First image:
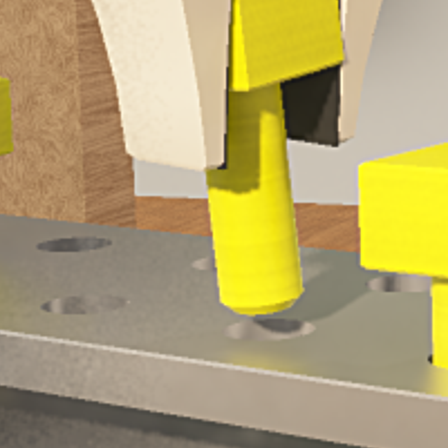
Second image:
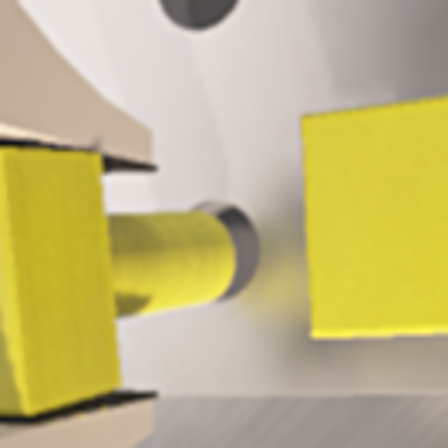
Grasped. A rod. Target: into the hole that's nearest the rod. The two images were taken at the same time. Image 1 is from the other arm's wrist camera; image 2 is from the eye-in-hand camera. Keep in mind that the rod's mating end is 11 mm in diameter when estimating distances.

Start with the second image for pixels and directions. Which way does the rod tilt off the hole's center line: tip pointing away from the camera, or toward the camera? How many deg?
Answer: toward, 2 deg

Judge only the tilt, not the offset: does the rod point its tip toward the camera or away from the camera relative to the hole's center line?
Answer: toward

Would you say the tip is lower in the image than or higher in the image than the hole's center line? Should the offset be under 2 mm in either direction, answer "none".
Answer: none

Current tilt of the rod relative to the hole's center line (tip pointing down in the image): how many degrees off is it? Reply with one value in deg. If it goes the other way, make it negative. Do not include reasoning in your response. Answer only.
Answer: -5

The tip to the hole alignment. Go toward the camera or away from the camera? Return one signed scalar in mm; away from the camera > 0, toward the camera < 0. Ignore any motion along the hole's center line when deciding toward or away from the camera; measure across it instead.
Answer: -0.1
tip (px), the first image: [263, 306]
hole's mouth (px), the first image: [268, 329]
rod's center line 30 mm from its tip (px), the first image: [237, 85]
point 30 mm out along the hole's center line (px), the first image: [260, 106]
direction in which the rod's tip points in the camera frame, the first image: [0.10, 0.98, 0.18]
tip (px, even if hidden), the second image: [200, 256]
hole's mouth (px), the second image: [214, 251]
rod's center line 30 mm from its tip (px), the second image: [31, 275]
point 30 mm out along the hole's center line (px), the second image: [62, 242]
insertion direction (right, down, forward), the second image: [0.38, 0.00, 0.92]
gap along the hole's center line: 3.3 mm
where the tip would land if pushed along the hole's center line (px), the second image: [213, 256]
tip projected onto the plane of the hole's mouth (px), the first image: [264, 330]

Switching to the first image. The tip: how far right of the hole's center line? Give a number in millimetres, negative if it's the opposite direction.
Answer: -0.6

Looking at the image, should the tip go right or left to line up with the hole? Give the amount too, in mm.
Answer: right, 0.6 mm
